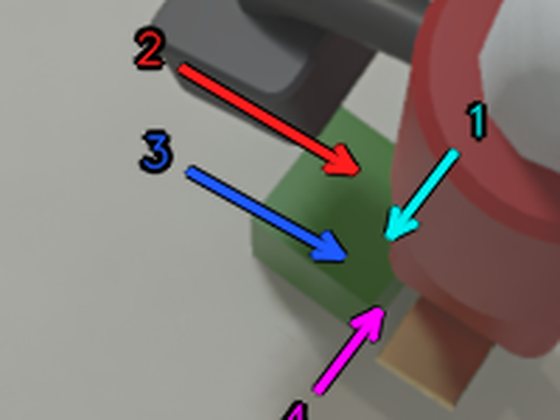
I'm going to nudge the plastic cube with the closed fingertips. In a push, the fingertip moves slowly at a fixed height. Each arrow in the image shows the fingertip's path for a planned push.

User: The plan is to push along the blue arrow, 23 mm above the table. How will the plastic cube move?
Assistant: It slides, and turns counterclockwise by about 35° (seen from above).
